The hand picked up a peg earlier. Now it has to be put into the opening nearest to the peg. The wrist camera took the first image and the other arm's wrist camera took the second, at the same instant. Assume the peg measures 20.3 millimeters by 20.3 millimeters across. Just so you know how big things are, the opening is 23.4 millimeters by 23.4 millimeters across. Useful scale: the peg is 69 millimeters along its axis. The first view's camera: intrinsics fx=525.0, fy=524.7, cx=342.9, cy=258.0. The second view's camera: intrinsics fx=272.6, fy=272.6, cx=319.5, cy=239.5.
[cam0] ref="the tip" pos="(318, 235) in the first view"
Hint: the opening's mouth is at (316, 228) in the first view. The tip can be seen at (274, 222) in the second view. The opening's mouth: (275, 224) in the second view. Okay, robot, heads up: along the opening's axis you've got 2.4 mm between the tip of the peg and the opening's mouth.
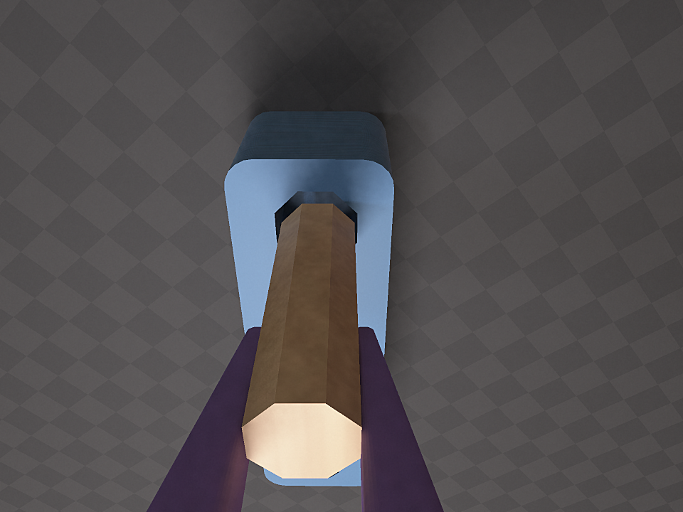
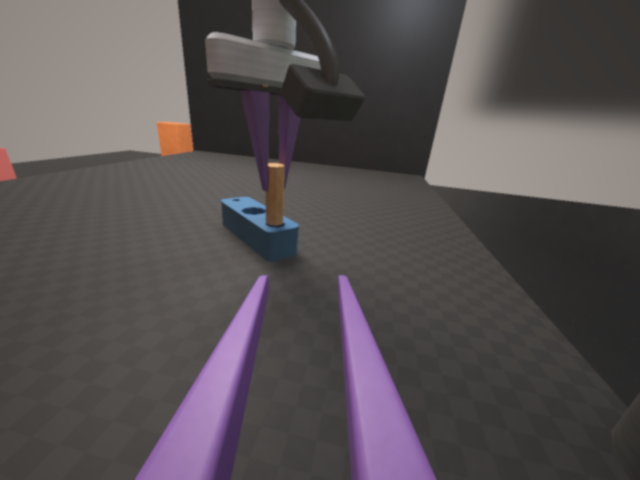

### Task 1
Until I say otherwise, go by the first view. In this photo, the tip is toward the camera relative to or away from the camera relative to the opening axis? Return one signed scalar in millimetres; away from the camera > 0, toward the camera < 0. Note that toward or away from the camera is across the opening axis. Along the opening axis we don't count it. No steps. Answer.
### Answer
+1

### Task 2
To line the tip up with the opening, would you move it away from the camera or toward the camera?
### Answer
Toward

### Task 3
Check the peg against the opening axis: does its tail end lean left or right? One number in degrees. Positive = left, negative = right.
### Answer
-1

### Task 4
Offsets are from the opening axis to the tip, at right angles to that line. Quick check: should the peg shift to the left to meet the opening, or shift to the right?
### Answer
It should shift to the left.

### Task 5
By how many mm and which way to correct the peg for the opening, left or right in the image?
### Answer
1 mm left
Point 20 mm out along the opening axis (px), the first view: (312, 268)
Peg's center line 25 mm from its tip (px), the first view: (314, 289)
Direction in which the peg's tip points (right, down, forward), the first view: [0.00, -0.56, 0.83]
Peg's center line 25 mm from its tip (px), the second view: (274, 202)
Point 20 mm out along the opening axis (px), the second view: (275, 208)
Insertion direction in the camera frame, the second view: [-0.08, 0.91, 0.41]
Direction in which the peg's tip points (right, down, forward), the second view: [-0.07, 0.91, 0.42]
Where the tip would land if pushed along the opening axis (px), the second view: (274, 223)
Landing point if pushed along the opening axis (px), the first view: (318, 231)
